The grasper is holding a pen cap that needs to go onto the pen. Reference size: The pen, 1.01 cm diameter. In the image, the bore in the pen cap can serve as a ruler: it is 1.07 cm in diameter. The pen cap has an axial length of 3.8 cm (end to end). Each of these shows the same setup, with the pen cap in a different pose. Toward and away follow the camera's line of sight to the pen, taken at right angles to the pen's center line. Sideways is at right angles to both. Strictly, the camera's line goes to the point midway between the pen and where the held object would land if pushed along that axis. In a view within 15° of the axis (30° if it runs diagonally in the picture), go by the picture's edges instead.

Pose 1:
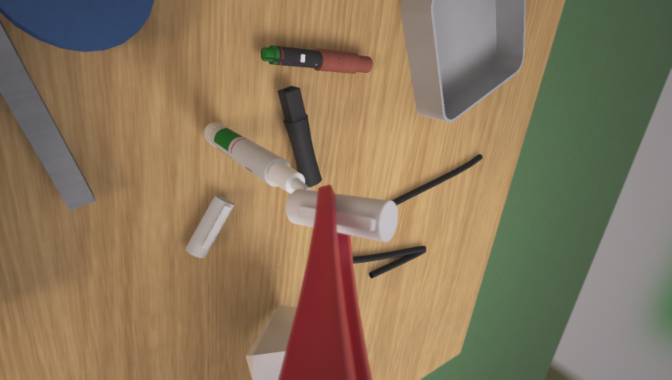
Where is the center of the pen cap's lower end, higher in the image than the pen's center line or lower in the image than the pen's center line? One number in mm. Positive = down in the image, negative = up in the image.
6.9
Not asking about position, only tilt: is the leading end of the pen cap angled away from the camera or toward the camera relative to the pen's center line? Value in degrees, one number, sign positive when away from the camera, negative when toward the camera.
-8
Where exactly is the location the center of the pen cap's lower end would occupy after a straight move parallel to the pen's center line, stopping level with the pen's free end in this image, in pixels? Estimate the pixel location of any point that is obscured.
(292,202)
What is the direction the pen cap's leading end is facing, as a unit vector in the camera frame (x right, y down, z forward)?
[-0.82, -0.10, 0.57]

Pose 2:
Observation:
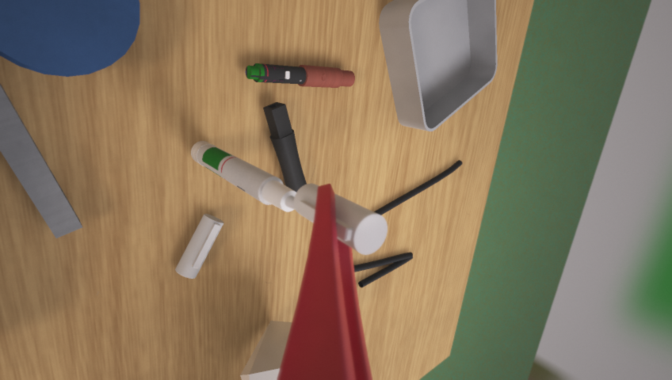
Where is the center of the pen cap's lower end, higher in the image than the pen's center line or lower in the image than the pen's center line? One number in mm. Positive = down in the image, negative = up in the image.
-4.1
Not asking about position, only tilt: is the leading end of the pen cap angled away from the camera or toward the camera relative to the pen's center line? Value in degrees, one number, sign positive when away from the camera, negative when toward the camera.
8
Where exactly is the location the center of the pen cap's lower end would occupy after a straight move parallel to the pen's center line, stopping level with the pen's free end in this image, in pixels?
(304,197)
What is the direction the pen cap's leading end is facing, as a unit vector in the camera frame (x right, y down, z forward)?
[-0.56, -0.25, 0.79]

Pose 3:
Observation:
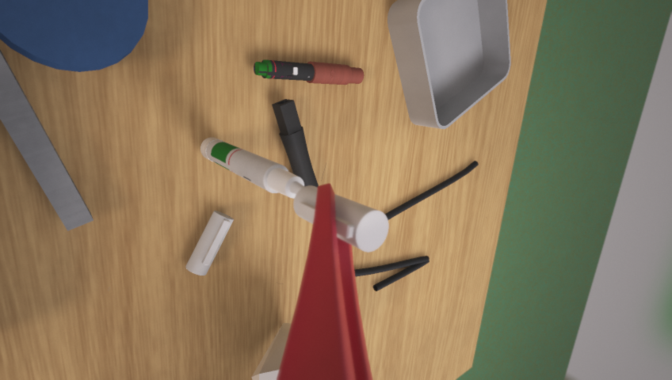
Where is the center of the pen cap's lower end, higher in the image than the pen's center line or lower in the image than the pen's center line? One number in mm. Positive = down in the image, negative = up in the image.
3.0
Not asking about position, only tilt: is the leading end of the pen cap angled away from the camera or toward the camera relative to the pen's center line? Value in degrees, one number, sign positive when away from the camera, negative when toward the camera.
5
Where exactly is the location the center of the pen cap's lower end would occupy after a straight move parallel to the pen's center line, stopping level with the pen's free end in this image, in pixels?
(306,201)
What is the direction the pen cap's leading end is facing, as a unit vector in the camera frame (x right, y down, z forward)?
[-0.58, -0.20, 0.79]

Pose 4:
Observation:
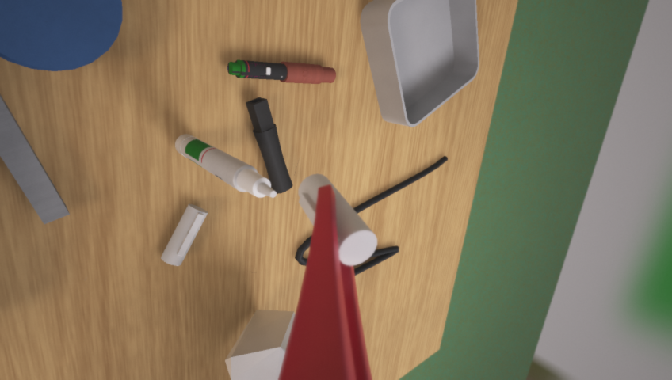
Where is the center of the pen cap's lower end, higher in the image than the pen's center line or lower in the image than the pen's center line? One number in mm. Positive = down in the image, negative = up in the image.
-9.6
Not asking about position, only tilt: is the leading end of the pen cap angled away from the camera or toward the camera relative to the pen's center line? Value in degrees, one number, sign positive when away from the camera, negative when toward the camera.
9
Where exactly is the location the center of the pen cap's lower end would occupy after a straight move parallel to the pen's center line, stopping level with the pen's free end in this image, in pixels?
(285,175)
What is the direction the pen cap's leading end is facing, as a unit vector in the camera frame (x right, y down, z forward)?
[-0.40, -0.47, 0.79]

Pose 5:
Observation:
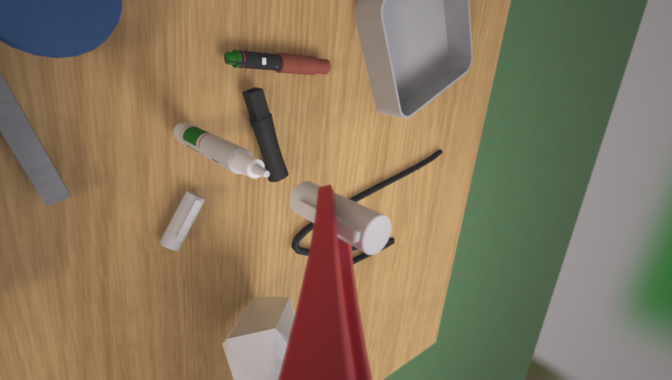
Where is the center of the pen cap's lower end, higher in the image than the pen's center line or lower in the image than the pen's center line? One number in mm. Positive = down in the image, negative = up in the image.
1.4
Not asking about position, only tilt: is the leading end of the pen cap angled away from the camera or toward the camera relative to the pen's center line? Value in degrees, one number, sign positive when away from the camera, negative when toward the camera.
0
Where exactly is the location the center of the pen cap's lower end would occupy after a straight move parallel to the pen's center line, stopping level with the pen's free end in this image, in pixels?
(264,176)
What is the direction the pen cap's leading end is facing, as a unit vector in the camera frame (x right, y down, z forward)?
[-0.66, -0.29, 0.70]

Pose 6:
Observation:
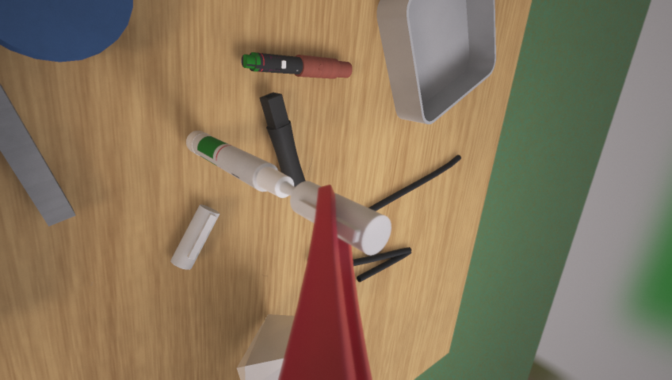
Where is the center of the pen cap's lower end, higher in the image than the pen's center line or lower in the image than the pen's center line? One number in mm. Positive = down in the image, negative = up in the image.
0.0
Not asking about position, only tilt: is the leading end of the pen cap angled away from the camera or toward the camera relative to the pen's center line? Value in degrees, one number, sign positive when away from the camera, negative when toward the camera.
0
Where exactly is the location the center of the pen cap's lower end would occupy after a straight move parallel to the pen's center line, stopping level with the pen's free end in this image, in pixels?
(298,194)
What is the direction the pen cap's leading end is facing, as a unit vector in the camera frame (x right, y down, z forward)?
[-0.65, -0.29, 0.70]

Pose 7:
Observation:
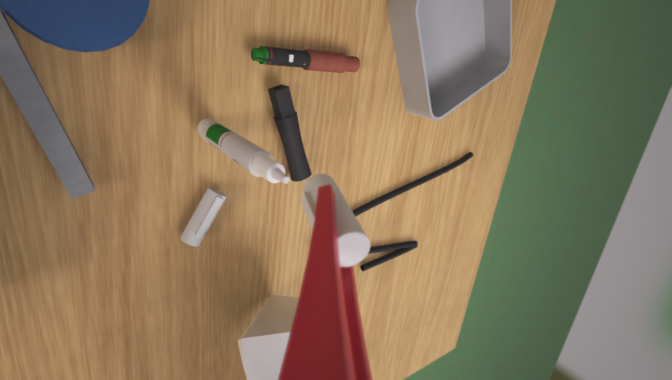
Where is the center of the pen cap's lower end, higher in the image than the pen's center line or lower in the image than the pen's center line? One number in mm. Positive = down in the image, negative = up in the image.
-4.3
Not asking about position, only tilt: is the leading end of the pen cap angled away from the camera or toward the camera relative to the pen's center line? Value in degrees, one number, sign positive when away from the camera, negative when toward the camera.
11
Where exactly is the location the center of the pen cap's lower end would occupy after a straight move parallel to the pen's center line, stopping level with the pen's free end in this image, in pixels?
(294,173)
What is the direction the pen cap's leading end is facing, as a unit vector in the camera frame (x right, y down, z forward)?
[-0.28, -0.49, 0.83]

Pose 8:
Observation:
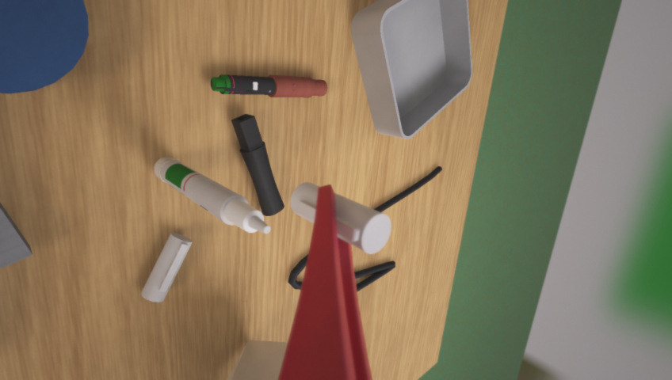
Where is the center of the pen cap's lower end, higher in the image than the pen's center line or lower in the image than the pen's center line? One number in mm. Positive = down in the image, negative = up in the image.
-16.7
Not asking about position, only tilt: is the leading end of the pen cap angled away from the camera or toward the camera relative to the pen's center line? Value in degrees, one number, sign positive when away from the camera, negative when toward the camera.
3
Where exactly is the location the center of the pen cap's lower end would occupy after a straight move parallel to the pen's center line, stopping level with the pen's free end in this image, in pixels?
(298,196)
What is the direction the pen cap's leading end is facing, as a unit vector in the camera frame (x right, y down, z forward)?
[-0.65, -0.26, 0.72]
